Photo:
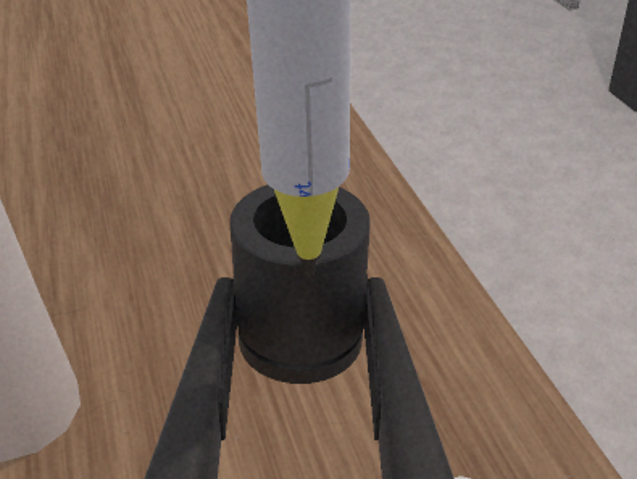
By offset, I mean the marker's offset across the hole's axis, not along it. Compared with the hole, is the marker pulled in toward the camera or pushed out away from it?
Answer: Pulled in
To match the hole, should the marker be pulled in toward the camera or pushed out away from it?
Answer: Pushed out
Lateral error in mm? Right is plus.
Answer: 2 mm
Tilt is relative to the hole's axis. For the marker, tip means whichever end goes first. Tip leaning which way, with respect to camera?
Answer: Away from the camera.
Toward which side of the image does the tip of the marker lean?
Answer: Right
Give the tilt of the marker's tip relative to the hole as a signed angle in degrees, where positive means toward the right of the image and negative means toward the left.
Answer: +2°
